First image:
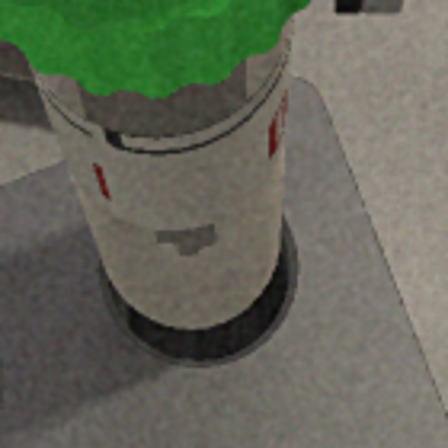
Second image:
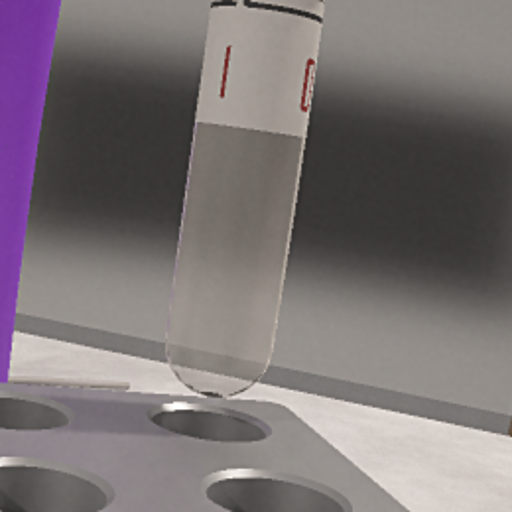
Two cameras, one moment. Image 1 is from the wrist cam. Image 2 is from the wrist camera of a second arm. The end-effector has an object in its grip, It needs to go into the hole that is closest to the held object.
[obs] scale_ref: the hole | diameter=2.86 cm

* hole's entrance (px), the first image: (198, 268)
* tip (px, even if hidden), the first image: (193, 259)
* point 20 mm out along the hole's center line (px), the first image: (193, 233)
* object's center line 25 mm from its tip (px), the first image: (186, 213)
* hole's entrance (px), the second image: (209, 421)
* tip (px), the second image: (211, 394)
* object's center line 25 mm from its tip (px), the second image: (226, 294)
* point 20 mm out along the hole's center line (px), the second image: (221, 343)
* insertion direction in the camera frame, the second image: [-0.13, 0.96, 0.23]
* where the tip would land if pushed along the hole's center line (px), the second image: (207, 421)
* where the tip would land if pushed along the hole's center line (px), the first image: (194, 270)

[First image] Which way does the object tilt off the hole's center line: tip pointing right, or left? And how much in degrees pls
0 degrees
